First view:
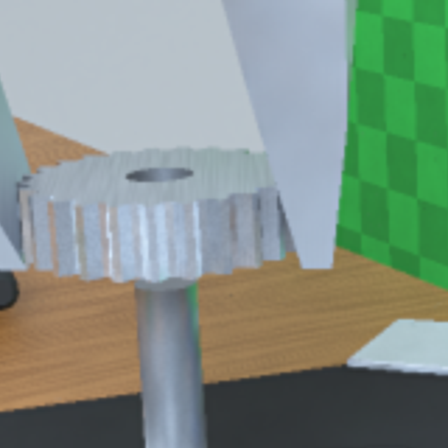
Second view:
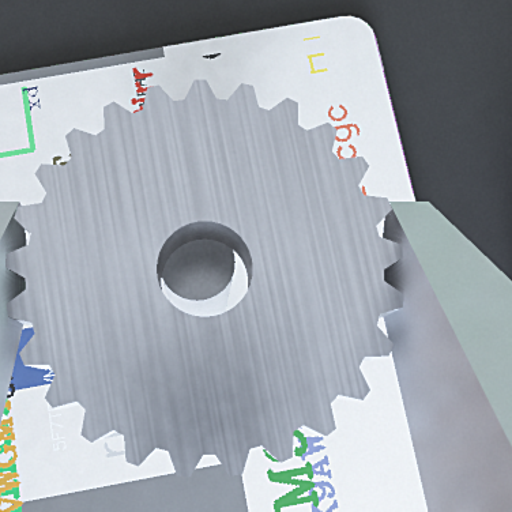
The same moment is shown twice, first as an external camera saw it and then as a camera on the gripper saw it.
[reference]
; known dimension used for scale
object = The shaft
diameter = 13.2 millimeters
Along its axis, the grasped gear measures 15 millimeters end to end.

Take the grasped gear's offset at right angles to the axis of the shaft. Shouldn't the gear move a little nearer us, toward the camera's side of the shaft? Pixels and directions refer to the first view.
No
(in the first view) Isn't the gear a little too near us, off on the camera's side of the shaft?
Yes
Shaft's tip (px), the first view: (165,282)
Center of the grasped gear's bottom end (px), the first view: (164,245)
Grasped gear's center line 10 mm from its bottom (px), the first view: (160,198)
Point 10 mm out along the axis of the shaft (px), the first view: (162,236)
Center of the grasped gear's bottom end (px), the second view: (204,281)
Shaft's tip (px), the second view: (197,262)
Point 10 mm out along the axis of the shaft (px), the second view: (196,252)
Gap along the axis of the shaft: 0.0092 m
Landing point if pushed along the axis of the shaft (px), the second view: (204,288)
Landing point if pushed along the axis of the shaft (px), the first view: (166,288)
